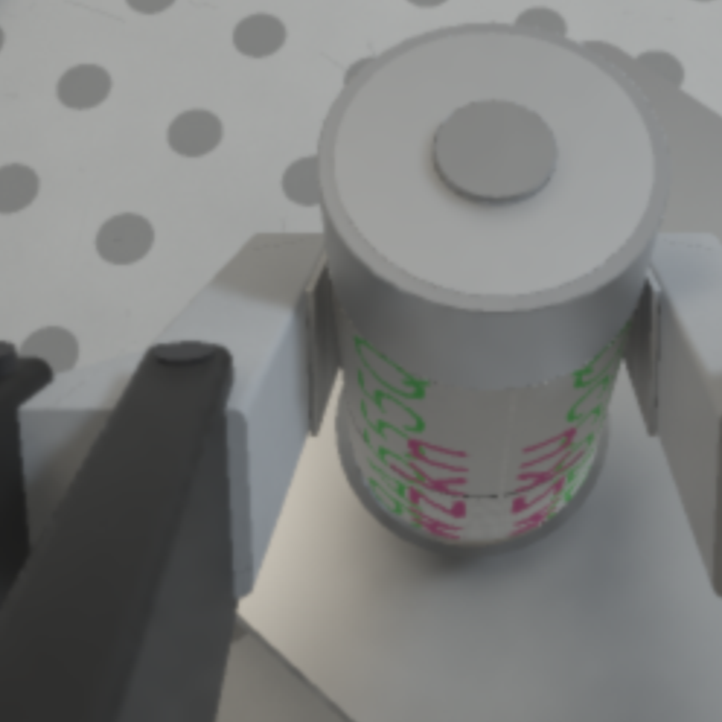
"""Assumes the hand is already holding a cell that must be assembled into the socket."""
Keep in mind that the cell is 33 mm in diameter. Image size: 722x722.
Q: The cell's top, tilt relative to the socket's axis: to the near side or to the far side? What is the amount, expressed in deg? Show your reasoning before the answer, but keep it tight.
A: If it were straight, the cell would be seen about 19° from end-on
It's seen about 24° from end-on
Its top leans 24 - 19 = 5° to the far side, so its leading end points to the near side
So: far side, 5°
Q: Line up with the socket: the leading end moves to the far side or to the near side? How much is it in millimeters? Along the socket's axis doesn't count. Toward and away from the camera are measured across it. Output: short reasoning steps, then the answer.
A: Leading end at (474, 420), socket at (472, 419)
Gap along the axis ≈ 10.4 mm
Pushed straight in, it lands at (474, 444)
Its miss has a component of 25.1 px to the near side
Scale that way ≈ 6.85 px/mm
Offset = 25.1 / 6.85 = 3.7 mm
So: far side, 3.7 mm
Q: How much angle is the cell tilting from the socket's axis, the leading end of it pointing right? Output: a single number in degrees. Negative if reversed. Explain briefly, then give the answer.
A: Leading end at (474, 420)
50 mm back along its center line: (489, 219)
If it were straight, that would be at (471, 254)
The difference has a component of 19.3 px right
At about 10.08 px/mm, that's 19.3 / 10.08 = 1.9 mm
Its top leans asin(1.9 / 50) = 2° that way, so its leading end points left
So: -2
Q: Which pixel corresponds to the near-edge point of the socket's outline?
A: (474, 542)
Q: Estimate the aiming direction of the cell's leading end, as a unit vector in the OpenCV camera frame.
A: [-0.04, 0.53, 0.85]
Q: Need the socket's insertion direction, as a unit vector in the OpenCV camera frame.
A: [0.00, 0.46, 0.89]
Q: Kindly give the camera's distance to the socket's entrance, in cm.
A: 18.6 cm
